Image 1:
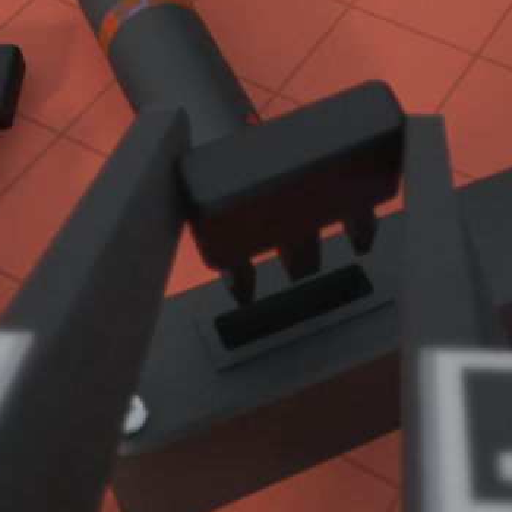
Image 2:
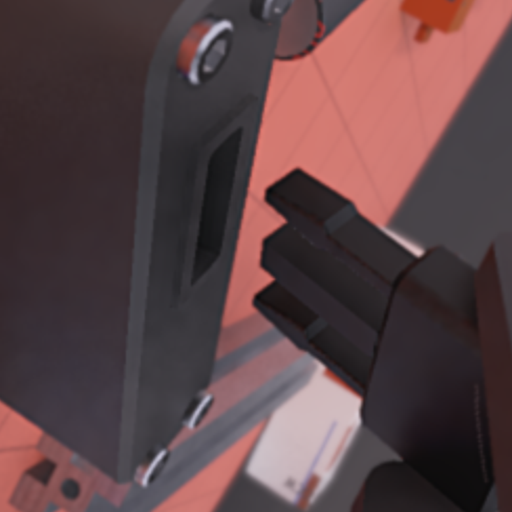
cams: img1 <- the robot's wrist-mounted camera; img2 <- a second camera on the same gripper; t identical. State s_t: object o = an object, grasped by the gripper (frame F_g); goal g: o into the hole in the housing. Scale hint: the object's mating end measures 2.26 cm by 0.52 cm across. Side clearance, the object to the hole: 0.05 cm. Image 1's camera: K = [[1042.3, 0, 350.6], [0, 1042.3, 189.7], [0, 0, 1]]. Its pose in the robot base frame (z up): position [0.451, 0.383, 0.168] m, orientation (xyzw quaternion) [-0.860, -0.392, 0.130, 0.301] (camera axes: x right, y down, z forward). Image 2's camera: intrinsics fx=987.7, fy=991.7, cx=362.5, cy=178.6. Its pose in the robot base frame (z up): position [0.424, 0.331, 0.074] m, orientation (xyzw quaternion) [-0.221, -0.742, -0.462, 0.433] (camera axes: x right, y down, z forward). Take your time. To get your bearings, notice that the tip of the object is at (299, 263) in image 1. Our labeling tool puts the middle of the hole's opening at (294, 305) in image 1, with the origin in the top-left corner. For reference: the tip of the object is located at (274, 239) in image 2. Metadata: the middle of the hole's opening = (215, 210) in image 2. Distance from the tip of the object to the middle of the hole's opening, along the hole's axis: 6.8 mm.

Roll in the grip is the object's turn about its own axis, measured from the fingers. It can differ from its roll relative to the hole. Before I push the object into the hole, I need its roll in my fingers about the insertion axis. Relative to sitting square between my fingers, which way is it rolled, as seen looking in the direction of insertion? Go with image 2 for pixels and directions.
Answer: Counterclockwise
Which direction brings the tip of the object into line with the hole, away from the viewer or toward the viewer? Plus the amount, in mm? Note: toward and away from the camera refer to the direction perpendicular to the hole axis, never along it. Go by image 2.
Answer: Toward, 2.8 mm
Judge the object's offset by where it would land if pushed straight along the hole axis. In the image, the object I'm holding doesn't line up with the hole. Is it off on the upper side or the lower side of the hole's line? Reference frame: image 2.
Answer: upper
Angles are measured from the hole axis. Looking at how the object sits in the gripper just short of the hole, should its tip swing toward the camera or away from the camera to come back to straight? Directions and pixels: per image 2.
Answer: Its tip should swing 11° toward the camera.
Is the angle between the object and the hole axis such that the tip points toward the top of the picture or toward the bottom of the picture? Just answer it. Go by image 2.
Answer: Up
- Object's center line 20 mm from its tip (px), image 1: (295, 203)
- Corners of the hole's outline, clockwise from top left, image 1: (210, 318), (358, 261), (376, 292), (226, 352)
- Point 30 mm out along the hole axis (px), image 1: (287, 175)
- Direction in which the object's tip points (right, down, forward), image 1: [-0.02, 0.44, 0.90]
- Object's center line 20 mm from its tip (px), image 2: (409, 347)
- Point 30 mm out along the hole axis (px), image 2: (447, 352)
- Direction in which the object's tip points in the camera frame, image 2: [-0.75, -0.54, 0.38]
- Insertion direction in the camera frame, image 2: [-0.85, -0.49, 0.20]
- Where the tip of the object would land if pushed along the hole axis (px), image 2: (224, 209)
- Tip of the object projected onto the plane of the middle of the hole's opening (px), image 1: (300, 289)
